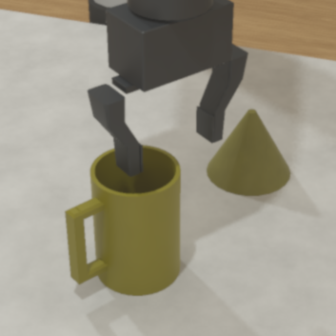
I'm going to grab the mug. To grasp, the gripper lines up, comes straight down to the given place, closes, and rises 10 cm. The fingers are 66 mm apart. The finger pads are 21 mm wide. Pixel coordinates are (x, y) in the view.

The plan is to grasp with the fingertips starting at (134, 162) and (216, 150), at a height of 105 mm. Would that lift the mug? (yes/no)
no
